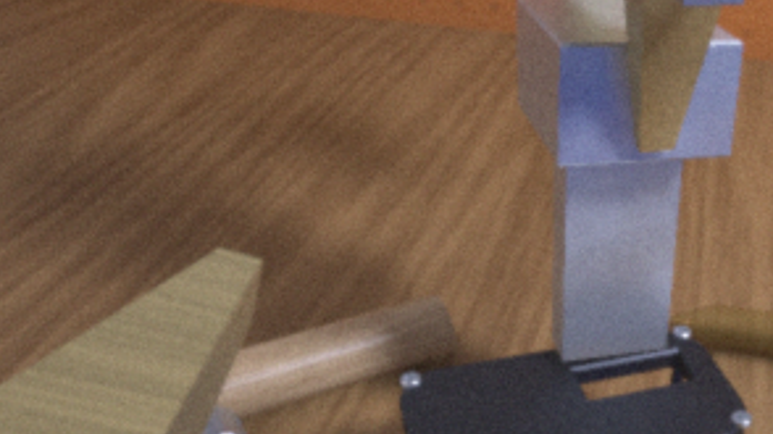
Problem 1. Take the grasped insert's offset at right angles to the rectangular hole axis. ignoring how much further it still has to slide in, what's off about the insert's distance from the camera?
it's too far
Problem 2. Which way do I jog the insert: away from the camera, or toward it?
toward
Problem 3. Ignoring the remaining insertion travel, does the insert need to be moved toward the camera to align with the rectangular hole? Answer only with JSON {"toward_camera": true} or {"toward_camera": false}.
{"toward_camera": true}
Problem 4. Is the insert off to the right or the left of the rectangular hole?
It's off to the left.
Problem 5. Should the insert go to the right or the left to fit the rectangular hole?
It should go to the right.
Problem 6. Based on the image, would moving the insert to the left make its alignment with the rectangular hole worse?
Yes
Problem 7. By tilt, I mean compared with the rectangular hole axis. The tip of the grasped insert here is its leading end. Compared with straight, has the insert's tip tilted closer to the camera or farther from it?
Closer to the camera.
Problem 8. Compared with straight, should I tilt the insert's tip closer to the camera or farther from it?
Farther from the camera.
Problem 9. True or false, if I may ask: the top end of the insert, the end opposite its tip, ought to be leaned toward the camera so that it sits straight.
True
